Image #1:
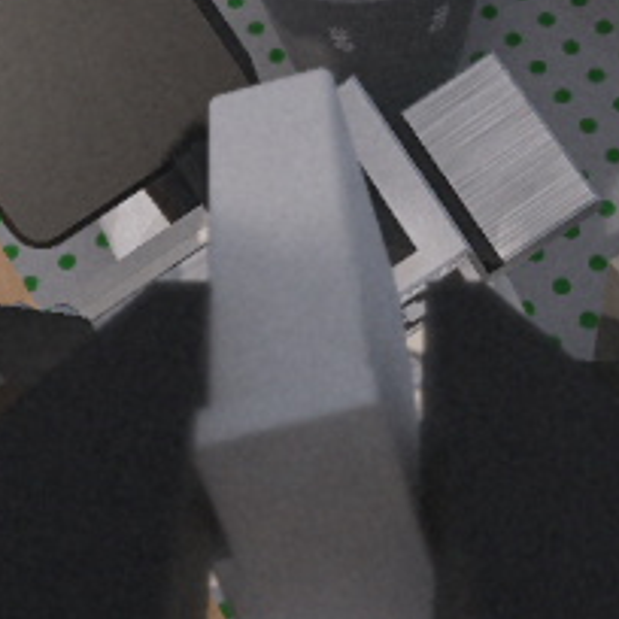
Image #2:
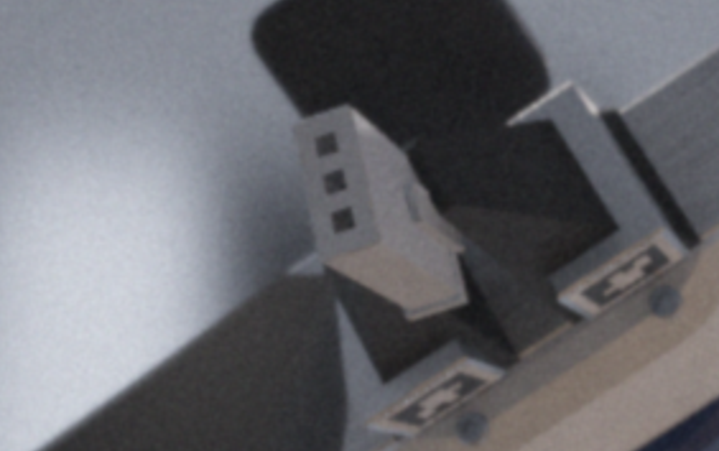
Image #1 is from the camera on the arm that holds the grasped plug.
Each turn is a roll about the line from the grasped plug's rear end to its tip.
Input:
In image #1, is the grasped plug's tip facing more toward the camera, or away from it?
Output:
away

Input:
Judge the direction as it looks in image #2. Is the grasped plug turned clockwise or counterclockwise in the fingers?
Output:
clockwise
